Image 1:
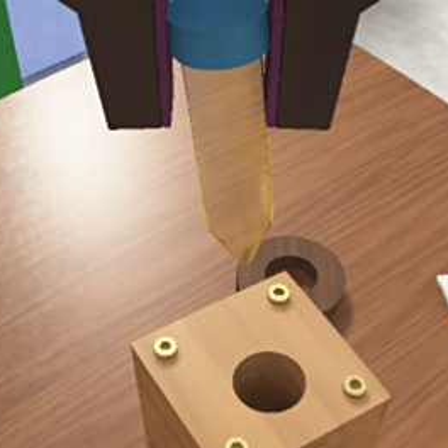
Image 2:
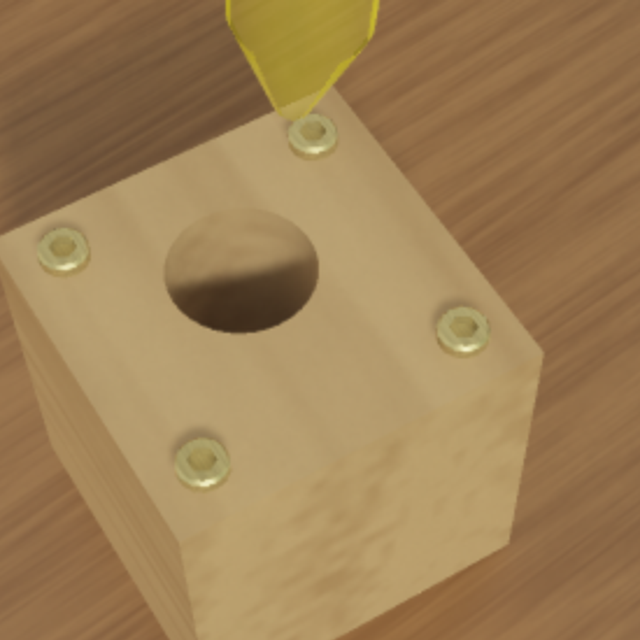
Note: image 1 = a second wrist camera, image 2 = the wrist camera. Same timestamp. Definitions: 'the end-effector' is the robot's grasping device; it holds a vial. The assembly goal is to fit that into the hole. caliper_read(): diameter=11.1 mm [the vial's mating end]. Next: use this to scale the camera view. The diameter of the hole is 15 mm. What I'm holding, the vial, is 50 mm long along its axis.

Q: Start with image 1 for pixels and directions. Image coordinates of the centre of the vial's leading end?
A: [243, 258]
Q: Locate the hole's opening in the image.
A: [269, 381]
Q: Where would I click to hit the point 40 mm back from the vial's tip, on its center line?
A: [222, 66]
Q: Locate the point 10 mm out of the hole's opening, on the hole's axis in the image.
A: [272, 352]
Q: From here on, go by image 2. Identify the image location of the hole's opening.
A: [241, 269]
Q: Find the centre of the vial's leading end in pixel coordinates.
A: [292, 106]
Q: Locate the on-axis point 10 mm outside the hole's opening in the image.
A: [235, 202]
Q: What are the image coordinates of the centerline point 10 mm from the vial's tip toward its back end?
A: [301, 12]
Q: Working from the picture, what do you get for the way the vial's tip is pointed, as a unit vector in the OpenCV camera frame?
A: [-0.09, 0.46, 0.89]
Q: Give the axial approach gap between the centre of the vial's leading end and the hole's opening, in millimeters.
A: 29 mm
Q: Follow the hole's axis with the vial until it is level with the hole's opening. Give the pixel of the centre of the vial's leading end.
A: [301, 324]
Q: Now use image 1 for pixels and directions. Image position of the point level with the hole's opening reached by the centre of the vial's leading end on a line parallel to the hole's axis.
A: [239, 355]
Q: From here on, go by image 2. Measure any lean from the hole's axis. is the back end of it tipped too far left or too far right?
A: right
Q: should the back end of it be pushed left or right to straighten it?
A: left
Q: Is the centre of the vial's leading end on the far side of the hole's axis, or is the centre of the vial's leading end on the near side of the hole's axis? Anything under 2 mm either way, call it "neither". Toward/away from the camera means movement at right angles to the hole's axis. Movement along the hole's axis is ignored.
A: near side
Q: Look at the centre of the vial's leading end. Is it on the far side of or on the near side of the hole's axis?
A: near side
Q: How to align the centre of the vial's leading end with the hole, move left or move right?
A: left
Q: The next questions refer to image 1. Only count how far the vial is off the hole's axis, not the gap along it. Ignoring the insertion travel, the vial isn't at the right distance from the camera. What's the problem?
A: It's too far from the camera.
